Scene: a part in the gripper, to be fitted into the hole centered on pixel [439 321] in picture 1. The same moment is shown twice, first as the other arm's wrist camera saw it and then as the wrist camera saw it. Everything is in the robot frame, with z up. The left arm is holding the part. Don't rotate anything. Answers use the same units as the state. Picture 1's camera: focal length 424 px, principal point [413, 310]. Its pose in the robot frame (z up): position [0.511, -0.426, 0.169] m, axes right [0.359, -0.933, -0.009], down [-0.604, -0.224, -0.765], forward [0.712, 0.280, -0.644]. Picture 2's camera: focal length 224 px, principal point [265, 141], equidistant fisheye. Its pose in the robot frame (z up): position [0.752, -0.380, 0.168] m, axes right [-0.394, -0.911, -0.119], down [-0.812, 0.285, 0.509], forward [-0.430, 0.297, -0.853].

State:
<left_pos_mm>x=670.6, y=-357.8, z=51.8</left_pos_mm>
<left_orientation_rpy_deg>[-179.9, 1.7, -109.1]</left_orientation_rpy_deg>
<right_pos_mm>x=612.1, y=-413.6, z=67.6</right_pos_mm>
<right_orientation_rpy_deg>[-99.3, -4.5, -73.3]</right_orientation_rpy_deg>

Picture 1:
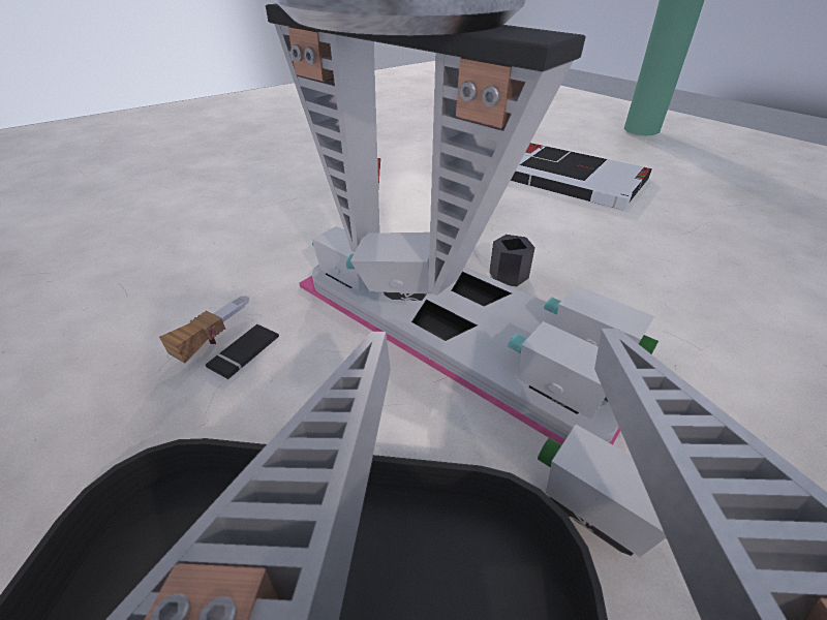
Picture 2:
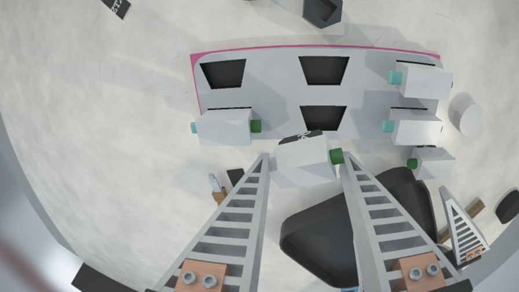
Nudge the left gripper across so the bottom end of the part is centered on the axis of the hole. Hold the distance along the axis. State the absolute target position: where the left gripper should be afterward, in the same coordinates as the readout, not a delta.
x=673.4, y=-373.8, z=51.8
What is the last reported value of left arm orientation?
[-179.9, 1.7, -109.1]
